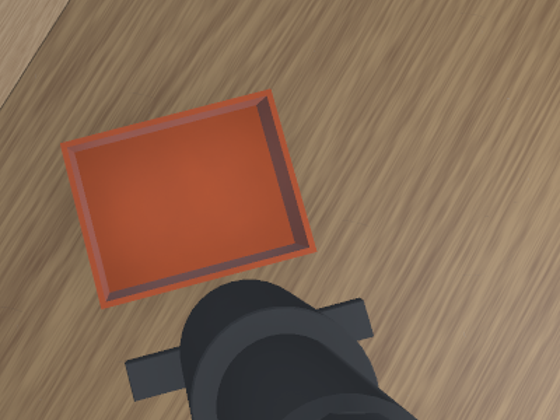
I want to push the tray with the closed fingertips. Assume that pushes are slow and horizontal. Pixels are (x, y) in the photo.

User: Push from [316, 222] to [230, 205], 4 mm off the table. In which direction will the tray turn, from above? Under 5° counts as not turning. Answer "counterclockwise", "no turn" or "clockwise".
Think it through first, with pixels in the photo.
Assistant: In the photo, it goes mostly left.
The center of mass is at [184, 197].
The push's line passes through the center of mass.
Pushing left, through the center of mass, slides it with almost no turn.
Answer: no turn
